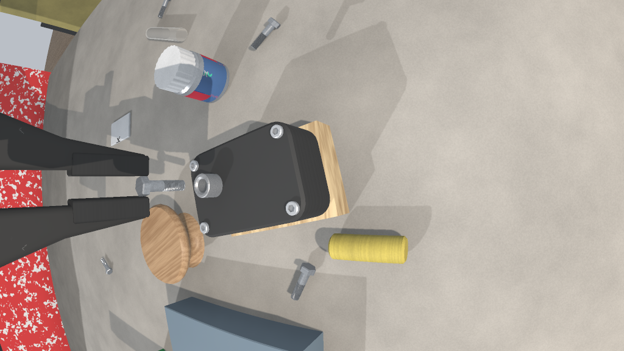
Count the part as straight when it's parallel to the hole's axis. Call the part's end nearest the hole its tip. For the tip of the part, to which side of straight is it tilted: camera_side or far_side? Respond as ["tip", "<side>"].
["tip", "camera_side"]
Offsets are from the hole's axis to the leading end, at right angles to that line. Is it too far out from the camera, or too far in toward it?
Too far out from the camera, 4 mm.
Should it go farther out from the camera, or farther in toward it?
Farther in toward the camera, 4 mm.
